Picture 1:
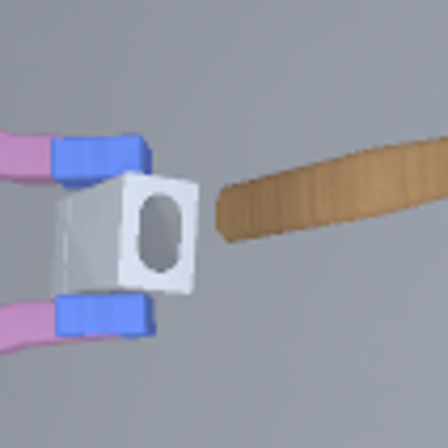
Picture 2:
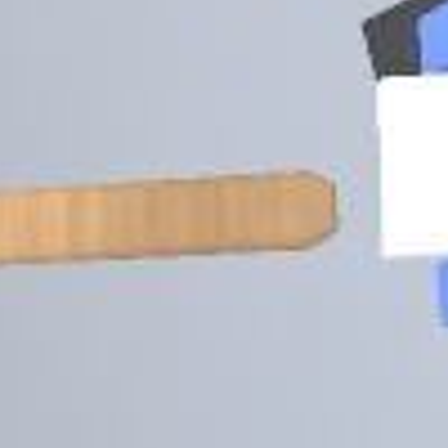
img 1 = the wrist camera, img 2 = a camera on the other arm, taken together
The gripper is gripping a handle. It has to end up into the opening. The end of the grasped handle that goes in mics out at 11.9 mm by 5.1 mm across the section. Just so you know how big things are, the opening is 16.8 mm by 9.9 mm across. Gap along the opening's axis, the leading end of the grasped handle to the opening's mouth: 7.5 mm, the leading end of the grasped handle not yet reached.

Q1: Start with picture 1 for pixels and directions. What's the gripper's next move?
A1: Tilt the handle's tail end 3 degrees towards the camera, pivoting on its leading end. Roll it 7 degrees clockwise, as seen from its tail end. Shift the handle 12 mm towards the camera. Then guide it straight in.
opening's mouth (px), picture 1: (160, 233)
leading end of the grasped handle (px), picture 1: (221, 216)
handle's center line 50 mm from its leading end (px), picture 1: (351, 187)
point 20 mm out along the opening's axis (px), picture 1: (197, 223)
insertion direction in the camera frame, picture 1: [-0.47, -0.03, 0.88]
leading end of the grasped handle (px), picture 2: (335, 208)
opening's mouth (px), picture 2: (382, 172)
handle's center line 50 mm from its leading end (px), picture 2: (23, 227)
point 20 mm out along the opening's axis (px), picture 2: (243, 181)
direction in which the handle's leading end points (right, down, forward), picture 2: [0.97, -0.02, -0.23]
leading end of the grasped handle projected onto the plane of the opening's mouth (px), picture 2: (385, 205)
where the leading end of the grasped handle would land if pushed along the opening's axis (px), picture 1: (206, 220)
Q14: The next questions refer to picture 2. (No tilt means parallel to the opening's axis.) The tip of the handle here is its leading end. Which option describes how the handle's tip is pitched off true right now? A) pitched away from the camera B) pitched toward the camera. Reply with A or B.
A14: B
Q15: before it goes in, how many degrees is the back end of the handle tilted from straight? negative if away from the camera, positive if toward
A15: -3°
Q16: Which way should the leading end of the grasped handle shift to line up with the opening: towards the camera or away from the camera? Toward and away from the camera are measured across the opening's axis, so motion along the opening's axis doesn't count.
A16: towards
